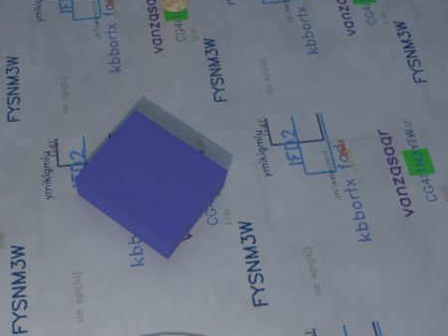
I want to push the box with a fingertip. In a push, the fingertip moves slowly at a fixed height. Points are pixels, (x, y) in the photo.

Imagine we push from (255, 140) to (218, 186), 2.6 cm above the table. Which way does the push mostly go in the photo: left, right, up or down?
down

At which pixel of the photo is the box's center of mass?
(151, 182)

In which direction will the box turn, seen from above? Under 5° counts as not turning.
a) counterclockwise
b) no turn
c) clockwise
c
